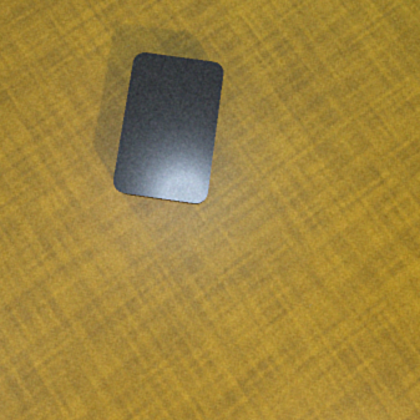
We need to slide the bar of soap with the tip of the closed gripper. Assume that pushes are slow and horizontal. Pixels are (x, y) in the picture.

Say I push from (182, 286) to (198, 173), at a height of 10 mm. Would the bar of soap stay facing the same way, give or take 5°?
No.
